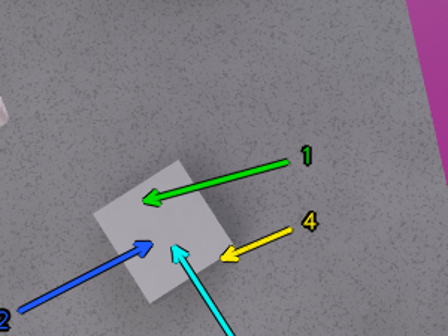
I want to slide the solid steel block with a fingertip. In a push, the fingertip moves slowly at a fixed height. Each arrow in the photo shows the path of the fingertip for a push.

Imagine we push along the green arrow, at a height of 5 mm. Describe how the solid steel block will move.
It slides, and turns counterclockwise by about 45° (seen from above).
